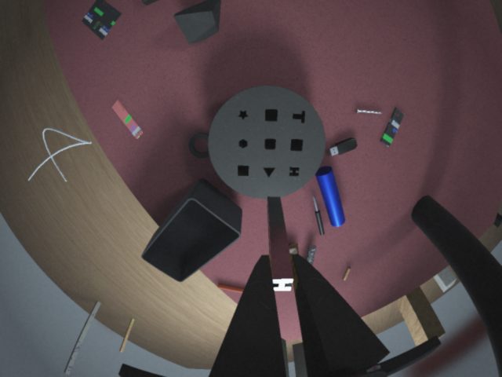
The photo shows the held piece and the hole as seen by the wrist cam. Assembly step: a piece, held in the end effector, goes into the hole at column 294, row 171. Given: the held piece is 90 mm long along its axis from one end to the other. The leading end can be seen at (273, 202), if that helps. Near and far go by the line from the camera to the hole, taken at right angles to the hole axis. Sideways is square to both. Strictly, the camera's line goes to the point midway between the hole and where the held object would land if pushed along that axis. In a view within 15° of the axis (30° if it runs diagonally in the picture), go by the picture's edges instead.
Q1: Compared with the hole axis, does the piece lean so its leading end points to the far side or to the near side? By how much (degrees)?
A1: 1 degree to the far side

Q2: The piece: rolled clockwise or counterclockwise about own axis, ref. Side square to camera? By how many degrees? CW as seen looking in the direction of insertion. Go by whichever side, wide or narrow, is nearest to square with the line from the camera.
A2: Can't tell exactly from this view: somewhere between 21 degrees clockwise and 8 degrees counterclockwise. A closer look or another angle would help.

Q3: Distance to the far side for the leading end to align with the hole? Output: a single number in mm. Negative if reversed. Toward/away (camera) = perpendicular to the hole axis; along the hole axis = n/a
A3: 15.1

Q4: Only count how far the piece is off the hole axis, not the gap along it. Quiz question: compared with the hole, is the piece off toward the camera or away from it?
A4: Toward it

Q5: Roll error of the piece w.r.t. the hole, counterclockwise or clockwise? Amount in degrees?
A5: Can't tell exactly from this view: probably between 25 degrees clockwise and 4 degrees counterclockwise. I'd look again from closer, or from another side.

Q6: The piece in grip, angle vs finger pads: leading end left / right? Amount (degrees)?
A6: 2 degrees right

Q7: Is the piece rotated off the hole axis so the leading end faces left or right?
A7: Right
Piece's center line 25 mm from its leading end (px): (275, 217)
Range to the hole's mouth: 25.8 cm
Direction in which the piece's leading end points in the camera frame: [0.04, -0.45, 0.89]

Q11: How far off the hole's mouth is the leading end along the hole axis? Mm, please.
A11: Can't tell exactly at this size: probably 70 to 97 mm. A closer look would settle it.
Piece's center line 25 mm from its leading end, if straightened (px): (276, 217)
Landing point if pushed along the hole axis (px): (267, 169)
